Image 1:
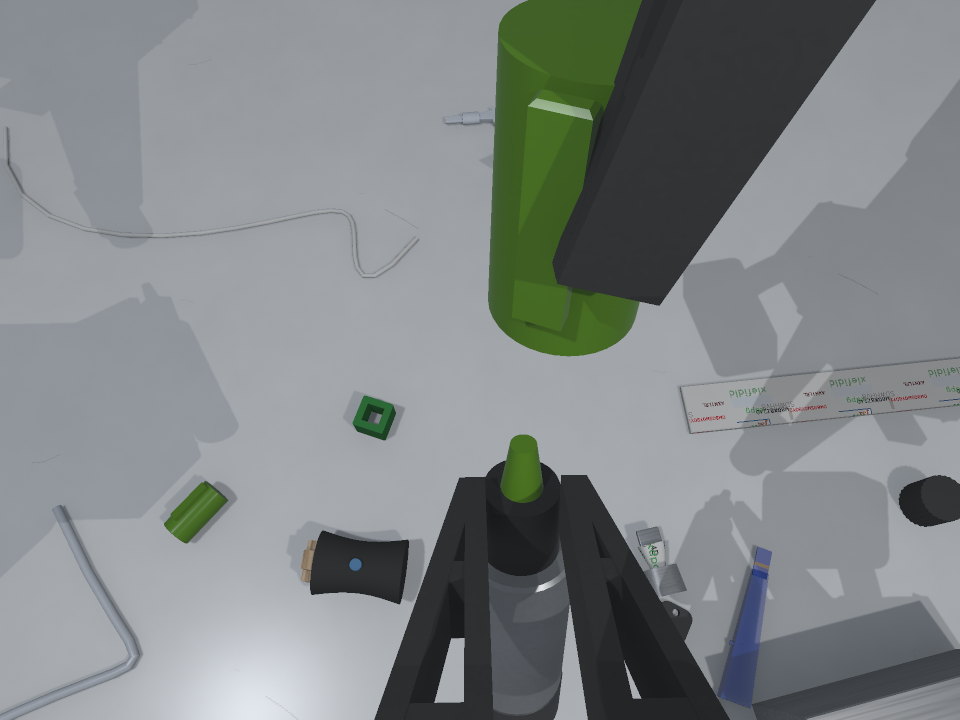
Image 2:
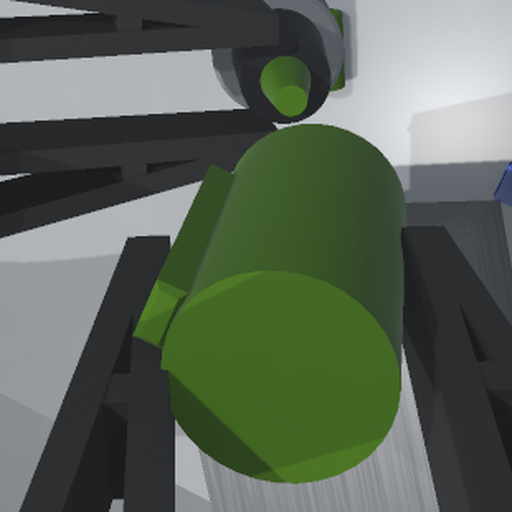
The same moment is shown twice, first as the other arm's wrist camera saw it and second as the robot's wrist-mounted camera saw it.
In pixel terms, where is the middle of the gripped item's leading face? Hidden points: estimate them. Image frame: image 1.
[561, 302]
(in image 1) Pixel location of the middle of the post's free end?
[523, 443]
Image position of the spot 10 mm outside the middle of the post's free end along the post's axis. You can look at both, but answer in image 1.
[525, 388]
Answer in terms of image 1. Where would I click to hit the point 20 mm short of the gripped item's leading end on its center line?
[584, 152]
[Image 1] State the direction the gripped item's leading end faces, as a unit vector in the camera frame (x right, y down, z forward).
[-0.02, 0.65, 0.76]
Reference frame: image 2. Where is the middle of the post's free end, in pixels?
[291, 100]
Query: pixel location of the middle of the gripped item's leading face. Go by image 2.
[315, 206]
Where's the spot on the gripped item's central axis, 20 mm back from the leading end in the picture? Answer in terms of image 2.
[294, 305]
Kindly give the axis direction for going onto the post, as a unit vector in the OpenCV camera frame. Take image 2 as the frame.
[0.00, -0.26, 0.96]
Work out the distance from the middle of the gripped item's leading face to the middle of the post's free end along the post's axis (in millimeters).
22.7
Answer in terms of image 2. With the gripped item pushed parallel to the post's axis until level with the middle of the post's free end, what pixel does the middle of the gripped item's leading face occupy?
[295, 132]
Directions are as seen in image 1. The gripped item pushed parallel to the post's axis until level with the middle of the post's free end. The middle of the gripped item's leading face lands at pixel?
[551, 440]
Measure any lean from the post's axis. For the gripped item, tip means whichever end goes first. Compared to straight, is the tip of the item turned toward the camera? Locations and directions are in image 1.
No
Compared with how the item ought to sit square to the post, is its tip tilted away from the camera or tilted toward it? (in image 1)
Away from the camera
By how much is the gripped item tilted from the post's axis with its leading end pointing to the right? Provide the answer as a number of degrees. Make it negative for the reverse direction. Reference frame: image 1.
-3
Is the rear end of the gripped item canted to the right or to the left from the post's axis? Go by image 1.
right
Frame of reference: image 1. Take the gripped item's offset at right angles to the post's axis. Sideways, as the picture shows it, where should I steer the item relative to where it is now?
Further left
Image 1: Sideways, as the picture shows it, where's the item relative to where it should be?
Too far right
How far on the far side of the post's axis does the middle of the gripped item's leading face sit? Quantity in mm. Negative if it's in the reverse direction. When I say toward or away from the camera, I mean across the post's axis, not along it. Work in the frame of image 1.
0.9
